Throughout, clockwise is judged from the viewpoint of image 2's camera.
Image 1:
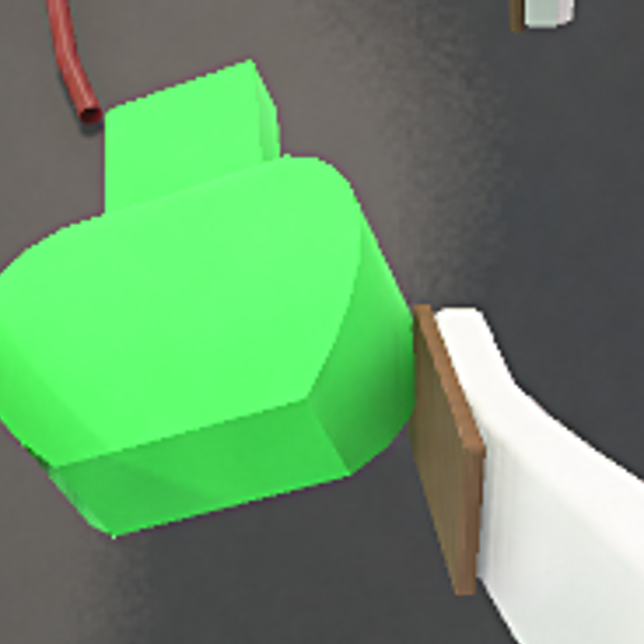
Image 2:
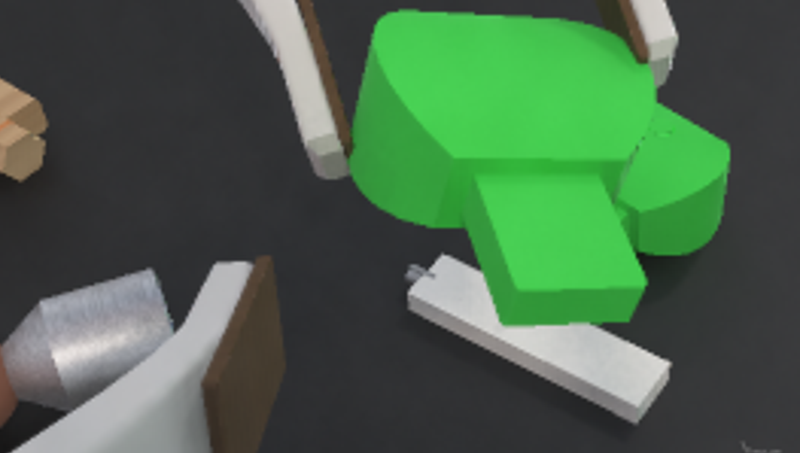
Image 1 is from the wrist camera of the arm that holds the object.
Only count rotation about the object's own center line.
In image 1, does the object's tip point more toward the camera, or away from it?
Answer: Away
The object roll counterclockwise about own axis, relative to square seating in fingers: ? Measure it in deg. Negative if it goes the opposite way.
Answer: -22.4
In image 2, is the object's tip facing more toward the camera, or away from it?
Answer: Toward
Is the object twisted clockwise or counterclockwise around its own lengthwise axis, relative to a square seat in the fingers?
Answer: Clockwise
